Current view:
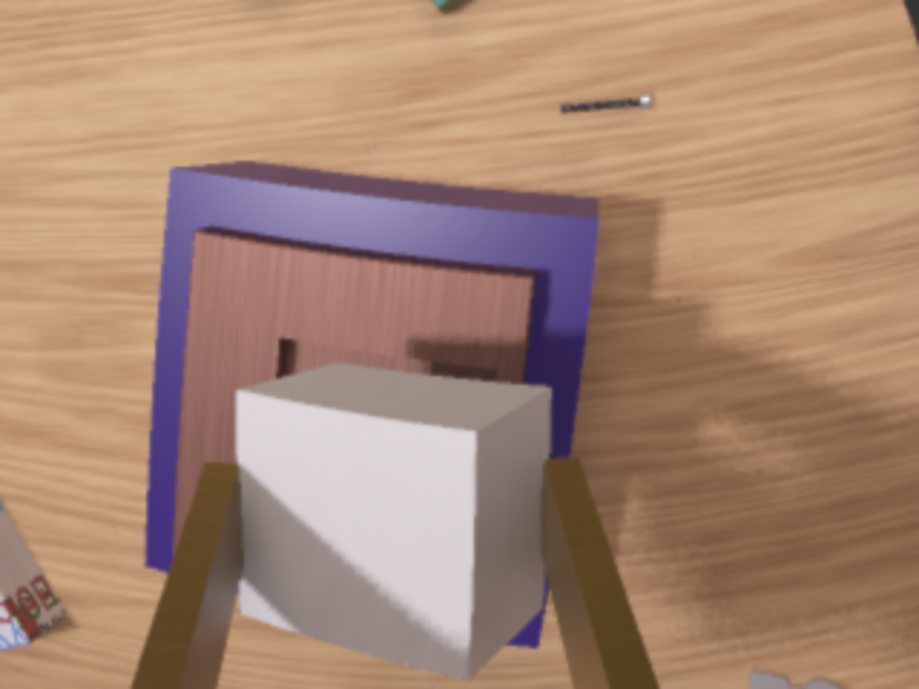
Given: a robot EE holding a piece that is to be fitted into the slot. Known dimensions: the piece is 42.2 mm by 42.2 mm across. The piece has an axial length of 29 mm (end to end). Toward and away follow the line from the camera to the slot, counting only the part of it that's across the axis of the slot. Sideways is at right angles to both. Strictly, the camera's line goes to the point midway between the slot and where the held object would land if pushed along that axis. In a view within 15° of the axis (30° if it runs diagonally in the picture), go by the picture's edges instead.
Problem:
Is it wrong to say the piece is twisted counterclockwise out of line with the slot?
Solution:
No

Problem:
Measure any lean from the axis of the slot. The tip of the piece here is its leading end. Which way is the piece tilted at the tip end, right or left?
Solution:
Right

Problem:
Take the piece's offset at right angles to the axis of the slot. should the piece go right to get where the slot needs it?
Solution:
no

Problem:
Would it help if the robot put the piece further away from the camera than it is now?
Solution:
Yes
